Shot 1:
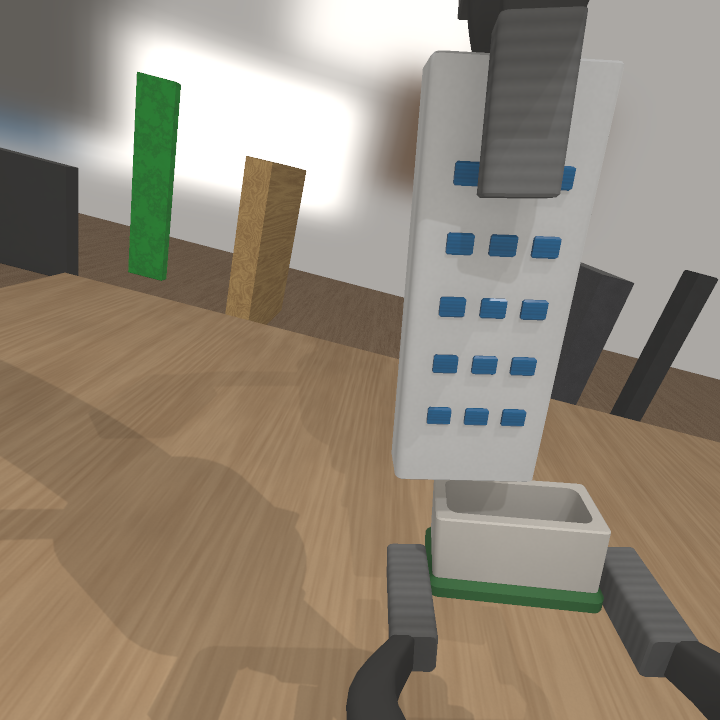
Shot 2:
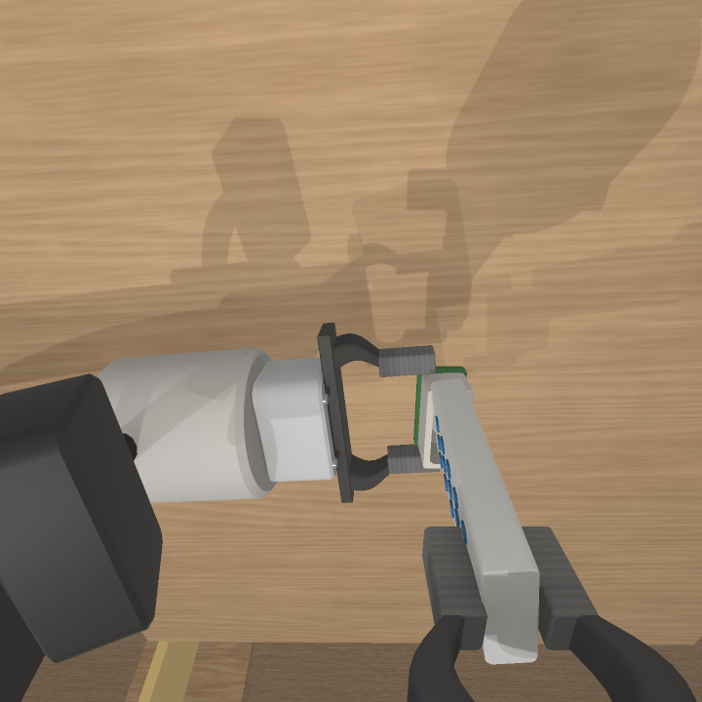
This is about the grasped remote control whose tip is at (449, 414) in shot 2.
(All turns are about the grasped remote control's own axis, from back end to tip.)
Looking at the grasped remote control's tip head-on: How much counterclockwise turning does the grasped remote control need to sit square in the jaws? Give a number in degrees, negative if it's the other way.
9
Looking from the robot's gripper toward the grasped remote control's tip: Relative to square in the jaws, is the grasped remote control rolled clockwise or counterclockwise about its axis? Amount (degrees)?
counterclockwise, 9°
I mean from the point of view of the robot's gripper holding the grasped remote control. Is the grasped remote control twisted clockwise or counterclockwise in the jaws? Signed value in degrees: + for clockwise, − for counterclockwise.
-9
